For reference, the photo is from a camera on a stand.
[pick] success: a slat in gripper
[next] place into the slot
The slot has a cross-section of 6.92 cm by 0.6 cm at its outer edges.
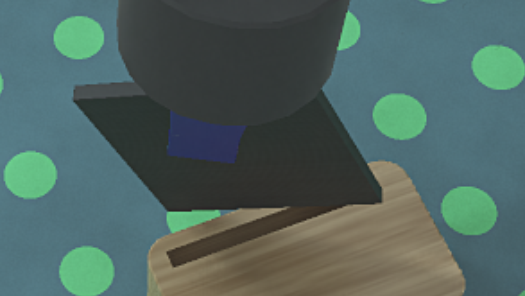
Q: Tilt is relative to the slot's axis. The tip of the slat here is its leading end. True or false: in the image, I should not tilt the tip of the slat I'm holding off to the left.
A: False
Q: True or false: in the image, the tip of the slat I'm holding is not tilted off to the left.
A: True
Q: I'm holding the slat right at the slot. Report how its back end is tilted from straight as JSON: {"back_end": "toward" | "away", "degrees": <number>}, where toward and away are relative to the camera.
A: {"back_end": "toward", "degrees": 6}
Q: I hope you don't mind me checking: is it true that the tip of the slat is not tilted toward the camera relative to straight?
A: Yes
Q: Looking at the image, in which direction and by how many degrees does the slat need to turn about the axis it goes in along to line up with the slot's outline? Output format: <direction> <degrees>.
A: counterclockwise 28
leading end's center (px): (273, 201)
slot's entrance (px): (271, 223)
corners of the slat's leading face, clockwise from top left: (169, 198), (382, 189), (382, 204), (168, 212)
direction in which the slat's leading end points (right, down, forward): [0.41, 0.50, 0.76]
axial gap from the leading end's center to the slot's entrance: 13 mm
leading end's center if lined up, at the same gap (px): (274, 204)
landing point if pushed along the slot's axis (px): (270, 219)
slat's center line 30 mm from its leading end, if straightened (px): (279, 154)
